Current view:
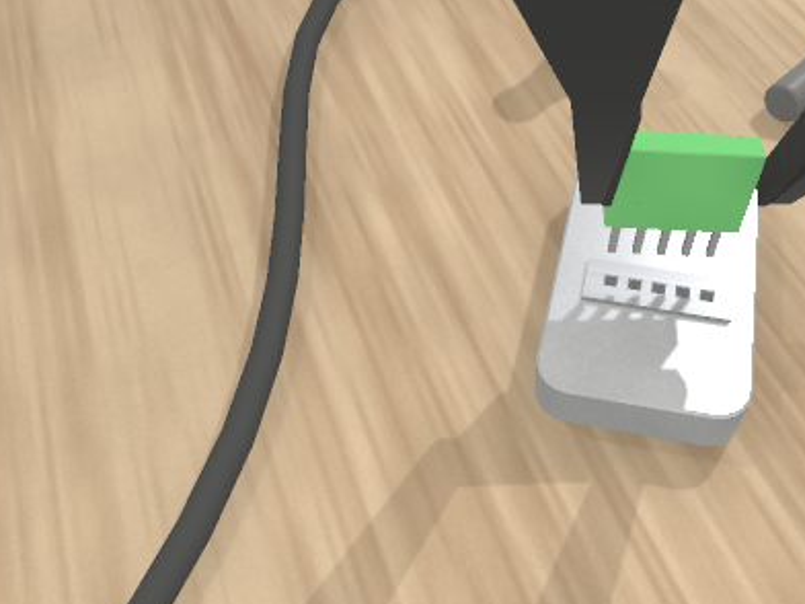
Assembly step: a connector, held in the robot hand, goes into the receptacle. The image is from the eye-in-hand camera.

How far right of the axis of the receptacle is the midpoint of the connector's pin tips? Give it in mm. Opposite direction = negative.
-1.3
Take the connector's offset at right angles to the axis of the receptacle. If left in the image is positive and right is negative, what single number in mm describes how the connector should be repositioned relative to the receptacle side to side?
-1.3 mm
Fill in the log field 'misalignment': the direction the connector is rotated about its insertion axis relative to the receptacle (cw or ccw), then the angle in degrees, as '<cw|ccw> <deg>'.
ccw 11
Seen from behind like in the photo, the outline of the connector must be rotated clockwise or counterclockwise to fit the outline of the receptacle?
clockwise
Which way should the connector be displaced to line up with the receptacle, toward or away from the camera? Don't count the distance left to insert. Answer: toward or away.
toward
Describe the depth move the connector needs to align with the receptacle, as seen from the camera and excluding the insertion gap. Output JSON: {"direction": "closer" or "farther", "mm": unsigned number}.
{"direction": "closer", "mm": 3.1}
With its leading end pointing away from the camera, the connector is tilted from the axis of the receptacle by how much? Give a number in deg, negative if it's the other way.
-5
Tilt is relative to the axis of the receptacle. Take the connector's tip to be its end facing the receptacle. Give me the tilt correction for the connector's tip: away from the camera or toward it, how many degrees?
Away from the camera, 5°
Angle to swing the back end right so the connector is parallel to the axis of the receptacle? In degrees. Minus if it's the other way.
-2
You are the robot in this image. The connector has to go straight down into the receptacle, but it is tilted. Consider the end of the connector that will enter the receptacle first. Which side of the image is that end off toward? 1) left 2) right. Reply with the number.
1
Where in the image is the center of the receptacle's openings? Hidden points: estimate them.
(658, 288)
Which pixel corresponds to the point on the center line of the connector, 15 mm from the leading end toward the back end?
(676, 197)
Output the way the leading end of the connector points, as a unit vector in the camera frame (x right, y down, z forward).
[-0.07, 0.64, 0.77]
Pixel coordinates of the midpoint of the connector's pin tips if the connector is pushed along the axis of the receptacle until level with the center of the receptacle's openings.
(655, 275)
